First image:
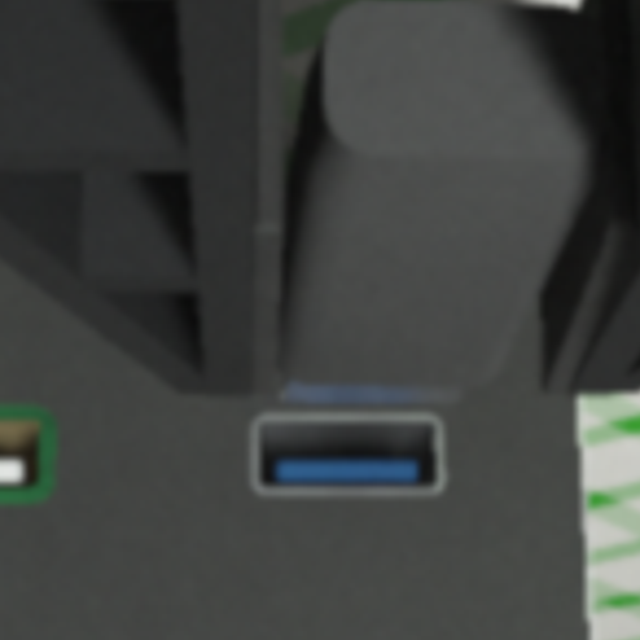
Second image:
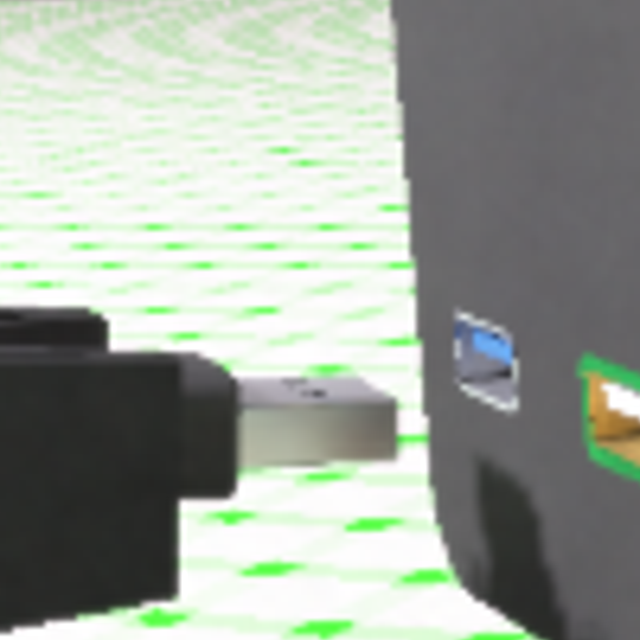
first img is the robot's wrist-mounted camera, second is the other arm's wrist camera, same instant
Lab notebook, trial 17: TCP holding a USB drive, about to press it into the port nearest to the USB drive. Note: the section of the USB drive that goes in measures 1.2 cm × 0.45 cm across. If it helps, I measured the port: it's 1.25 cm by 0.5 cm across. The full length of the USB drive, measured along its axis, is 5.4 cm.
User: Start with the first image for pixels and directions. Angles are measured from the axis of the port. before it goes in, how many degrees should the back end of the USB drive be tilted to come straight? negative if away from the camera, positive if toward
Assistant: -5.3°
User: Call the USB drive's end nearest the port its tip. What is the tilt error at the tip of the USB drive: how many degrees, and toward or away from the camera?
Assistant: 5.3° away from the camera
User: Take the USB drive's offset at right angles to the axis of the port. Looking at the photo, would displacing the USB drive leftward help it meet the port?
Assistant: Yes
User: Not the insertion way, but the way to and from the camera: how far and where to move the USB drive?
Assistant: 3.2 mm closer to the camera
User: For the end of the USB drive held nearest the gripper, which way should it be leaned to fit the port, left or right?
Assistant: left
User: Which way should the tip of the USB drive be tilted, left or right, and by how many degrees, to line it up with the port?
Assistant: Right, 3.2 degrees
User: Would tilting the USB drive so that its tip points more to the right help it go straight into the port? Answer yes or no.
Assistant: yes
